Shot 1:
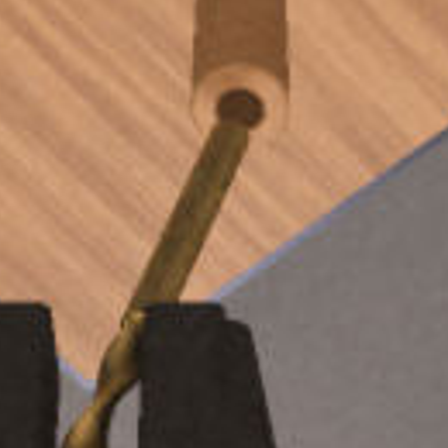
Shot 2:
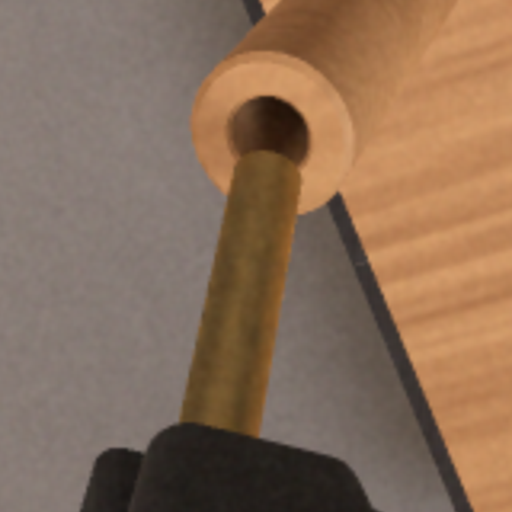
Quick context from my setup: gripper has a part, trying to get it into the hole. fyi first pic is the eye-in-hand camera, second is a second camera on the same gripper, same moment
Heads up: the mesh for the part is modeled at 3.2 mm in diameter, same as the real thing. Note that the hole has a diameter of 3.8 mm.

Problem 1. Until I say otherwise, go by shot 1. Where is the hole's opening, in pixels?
(240, 111)
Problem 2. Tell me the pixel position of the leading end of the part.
(231, 133)
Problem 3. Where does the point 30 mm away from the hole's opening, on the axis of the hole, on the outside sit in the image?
(238, 327)
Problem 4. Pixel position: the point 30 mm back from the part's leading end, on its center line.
(99, 419)
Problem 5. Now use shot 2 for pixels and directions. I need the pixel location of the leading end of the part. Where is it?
(268, 173)
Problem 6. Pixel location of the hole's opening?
(268, 137)
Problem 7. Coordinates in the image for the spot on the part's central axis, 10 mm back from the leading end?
(235, 345)
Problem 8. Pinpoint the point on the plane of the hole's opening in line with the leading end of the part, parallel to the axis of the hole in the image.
(281, 156)
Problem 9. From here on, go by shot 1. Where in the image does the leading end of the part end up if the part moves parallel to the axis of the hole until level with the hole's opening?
(232, 120)
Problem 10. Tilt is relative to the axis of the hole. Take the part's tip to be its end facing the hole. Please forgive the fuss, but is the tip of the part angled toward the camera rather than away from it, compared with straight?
Yes
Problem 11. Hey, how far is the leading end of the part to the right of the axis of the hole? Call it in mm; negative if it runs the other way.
-0.6
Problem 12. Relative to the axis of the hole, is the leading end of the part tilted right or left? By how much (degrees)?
Right, 16.8°
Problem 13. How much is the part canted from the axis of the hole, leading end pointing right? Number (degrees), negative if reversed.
16.8
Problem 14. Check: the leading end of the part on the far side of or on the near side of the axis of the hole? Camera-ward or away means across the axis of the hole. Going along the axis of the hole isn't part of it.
Far side
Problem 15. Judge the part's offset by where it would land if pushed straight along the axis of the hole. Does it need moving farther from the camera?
No.
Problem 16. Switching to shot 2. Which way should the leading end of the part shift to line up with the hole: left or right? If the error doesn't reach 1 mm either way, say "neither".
neither
